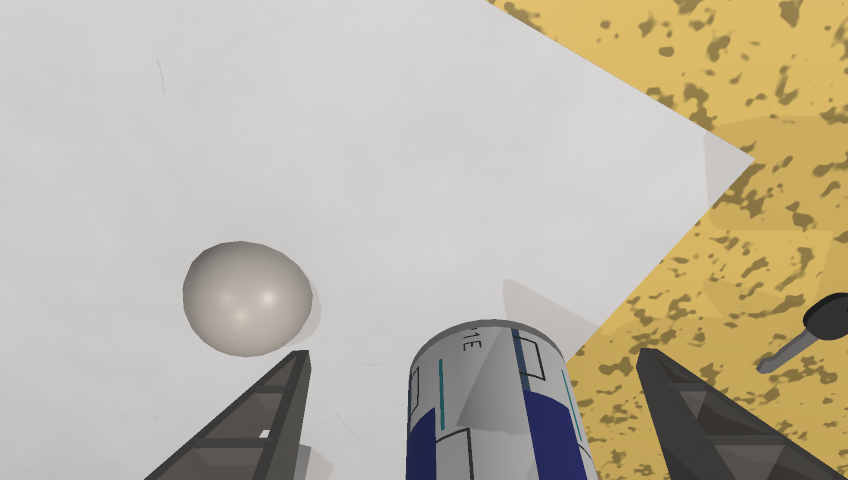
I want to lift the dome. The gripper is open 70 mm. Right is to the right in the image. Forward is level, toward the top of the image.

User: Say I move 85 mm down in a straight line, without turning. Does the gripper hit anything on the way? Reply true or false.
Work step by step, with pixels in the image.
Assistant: Path of the gripper's tip: [473, 358] to [455, 177]
Height above the table: 103 mm to 19 mm
Nothing is in the way.
Answer: false
